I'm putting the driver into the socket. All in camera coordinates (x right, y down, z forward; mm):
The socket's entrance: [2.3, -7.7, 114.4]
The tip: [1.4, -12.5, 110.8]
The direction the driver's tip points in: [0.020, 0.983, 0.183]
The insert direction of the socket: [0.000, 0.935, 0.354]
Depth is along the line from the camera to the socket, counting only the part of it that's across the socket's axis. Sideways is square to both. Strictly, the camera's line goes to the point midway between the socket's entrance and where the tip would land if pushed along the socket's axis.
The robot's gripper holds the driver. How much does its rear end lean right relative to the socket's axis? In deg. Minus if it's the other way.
-1

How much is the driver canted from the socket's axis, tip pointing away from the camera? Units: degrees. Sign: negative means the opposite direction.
-10

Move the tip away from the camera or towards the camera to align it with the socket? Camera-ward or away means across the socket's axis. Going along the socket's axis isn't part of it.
Away

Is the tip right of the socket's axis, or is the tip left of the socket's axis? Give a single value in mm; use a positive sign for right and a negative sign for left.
-0.9
